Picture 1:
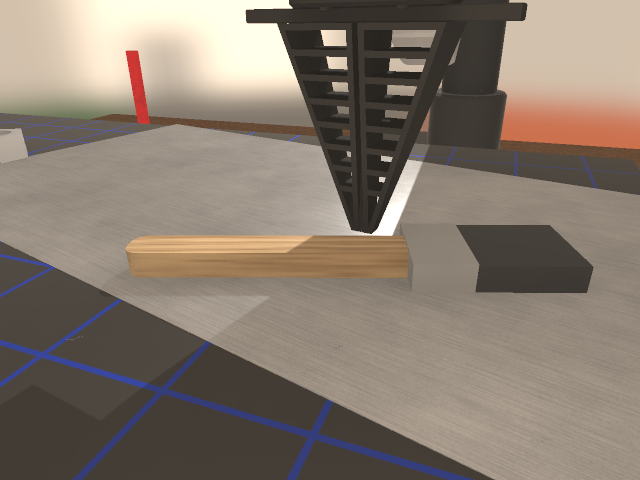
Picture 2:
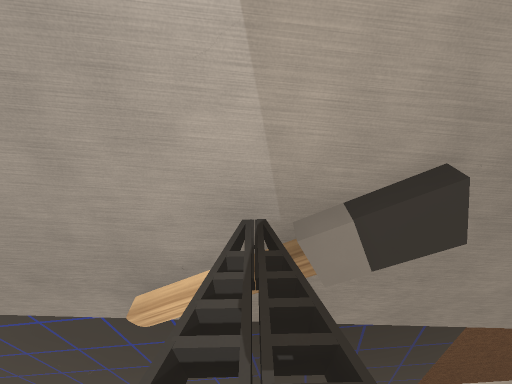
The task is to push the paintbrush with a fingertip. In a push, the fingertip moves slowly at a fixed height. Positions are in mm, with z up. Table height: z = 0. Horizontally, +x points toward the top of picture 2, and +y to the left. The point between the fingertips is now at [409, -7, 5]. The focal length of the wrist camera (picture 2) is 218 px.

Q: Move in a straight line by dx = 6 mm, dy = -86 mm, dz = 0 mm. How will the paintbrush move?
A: It slides, and turns clockwise by about 25° (seen from above).

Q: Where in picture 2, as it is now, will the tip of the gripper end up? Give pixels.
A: [437, 213]

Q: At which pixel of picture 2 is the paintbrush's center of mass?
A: [296, 260]
